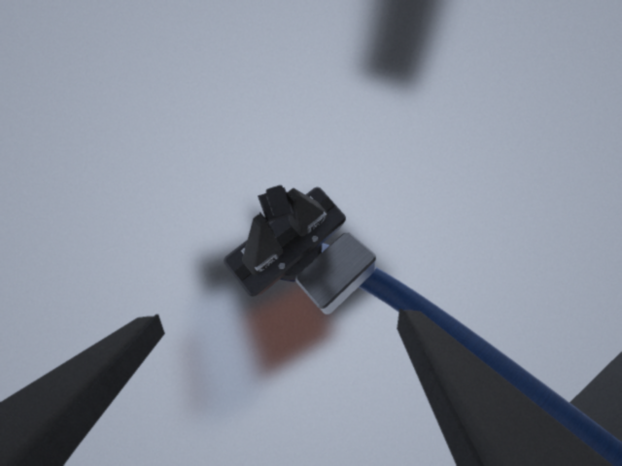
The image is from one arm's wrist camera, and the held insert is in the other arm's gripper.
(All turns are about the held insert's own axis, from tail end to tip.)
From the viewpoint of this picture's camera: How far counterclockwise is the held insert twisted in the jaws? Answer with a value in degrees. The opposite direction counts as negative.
-19
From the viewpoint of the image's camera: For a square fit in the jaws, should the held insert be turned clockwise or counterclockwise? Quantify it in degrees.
19° counterclockwise
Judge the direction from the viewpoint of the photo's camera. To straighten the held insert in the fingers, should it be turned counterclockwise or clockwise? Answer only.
Counterclockwise
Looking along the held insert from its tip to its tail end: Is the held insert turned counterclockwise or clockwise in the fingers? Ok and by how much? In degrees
19° clockwise
